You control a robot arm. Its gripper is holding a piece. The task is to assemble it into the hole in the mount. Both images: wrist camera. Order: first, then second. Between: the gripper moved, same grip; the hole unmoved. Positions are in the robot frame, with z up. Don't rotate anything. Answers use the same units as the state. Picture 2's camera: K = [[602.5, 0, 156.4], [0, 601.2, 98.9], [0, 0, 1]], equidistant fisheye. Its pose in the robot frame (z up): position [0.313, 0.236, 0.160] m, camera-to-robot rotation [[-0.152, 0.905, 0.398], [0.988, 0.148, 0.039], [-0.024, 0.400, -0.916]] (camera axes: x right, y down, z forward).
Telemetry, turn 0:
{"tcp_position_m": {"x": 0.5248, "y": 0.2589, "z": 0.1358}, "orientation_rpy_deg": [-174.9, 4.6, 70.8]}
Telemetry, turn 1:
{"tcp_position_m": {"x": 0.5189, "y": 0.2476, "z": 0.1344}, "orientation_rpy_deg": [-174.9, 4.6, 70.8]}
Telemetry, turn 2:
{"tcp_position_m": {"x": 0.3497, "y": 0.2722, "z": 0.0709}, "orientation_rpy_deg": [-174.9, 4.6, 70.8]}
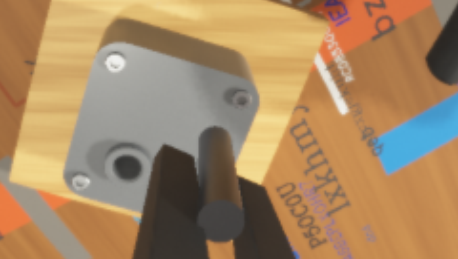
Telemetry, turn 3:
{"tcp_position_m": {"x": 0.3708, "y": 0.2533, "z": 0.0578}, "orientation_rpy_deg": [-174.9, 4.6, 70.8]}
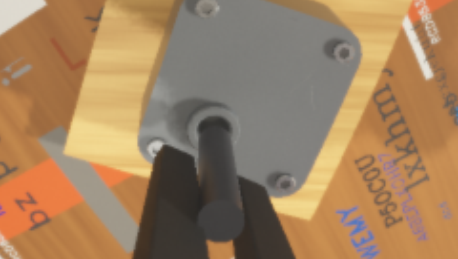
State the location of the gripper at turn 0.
{"x": 0.5248, "y": 0.2589, "z": 0.1358}

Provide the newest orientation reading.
[-174.9, 4.6, 70.8]

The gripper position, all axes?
{"x": 0.3708, "y": 0.2533, "z": 0.0578}
